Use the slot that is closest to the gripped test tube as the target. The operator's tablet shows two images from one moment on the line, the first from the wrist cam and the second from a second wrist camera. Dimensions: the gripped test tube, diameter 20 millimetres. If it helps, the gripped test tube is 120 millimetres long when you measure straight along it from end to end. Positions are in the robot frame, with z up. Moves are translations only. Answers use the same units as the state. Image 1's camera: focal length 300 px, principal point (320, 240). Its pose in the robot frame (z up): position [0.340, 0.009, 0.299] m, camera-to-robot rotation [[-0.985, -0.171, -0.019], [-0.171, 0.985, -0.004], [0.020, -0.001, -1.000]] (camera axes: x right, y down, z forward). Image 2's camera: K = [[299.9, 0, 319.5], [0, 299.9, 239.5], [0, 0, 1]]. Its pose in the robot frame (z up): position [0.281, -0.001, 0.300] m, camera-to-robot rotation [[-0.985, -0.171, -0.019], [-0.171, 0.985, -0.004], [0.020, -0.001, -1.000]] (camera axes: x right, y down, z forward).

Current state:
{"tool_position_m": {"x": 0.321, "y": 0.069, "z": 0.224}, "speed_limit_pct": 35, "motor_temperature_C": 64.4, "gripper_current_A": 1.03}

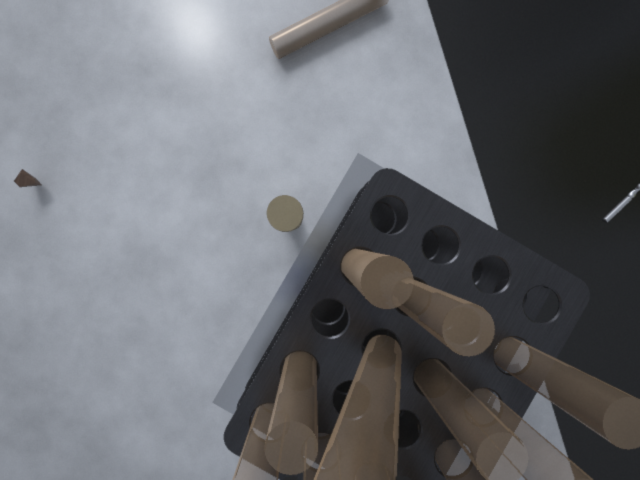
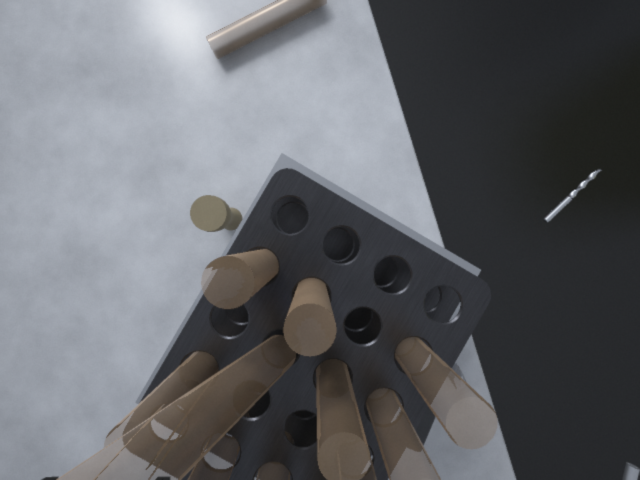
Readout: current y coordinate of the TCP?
0.069 m
